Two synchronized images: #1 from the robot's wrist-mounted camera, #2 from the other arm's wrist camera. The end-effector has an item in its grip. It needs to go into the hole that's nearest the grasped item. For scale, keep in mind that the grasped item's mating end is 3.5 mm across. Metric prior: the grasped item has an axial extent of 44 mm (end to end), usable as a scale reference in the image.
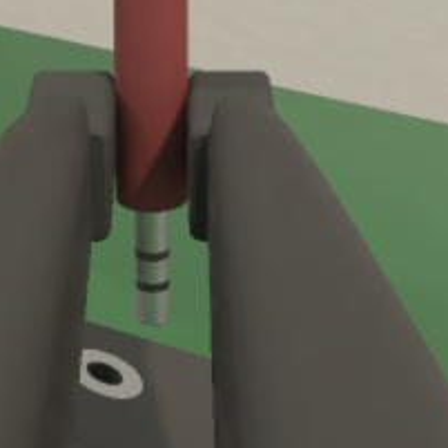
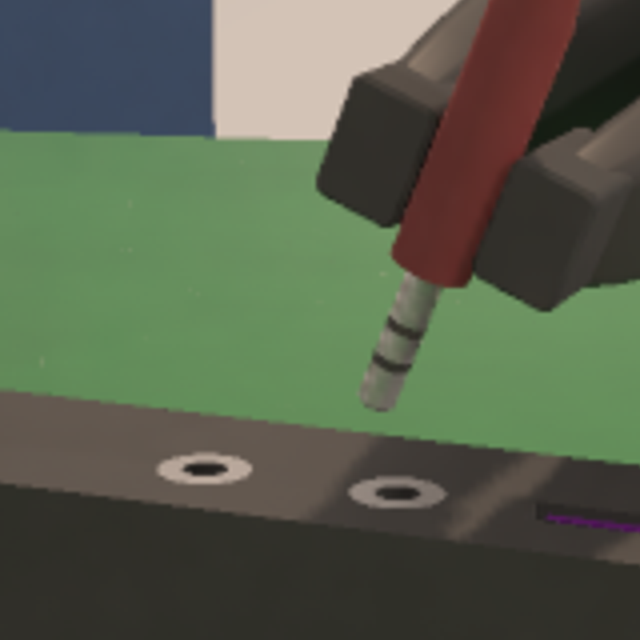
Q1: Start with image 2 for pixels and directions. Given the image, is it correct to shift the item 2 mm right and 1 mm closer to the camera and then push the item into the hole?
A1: Not yet. Swing the item's top 19° left and 9° farther from the camera, pivoting on its leading end. Then make that move, and slide it straight in.
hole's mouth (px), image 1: (104, 373)
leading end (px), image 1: (152, 321)
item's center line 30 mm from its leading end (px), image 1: (151, 47)
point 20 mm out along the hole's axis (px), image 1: (173, 213)
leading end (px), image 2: (374, 404)
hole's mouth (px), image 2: (397, 493)
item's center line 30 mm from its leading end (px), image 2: (498, 97)
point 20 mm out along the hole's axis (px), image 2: (401, 273)
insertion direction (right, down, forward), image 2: [-0.04, 0.93, 0.37]
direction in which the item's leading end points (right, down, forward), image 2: [-0.38, 0.81, 0.45]
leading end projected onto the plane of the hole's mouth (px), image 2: (373, 488)
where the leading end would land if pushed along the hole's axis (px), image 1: (126, 382)
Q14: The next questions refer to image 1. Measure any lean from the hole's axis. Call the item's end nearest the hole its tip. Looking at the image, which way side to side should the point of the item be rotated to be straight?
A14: Left
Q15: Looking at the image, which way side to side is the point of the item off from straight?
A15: Right
